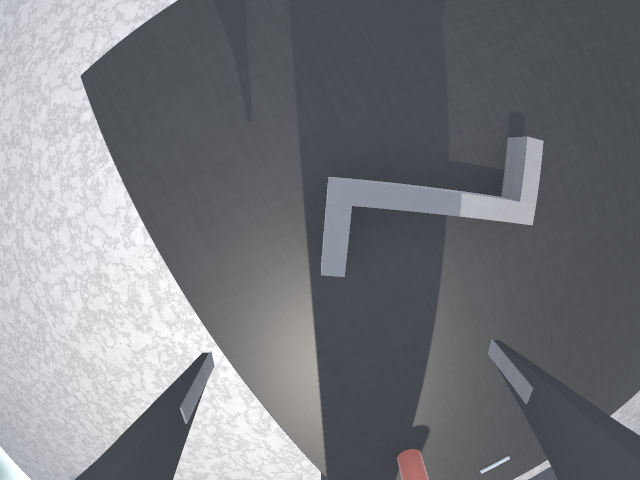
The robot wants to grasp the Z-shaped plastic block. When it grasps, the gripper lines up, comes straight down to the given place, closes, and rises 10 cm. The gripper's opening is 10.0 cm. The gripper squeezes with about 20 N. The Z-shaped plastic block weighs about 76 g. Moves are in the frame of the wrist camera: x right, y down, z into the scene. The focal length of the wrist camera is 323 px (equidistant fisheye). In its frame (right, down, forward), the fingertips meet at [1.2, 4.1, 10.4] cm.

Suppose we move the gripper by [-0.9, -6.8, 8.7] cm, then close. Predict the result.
A finger hits the Z-shaped plastic block on the way in.
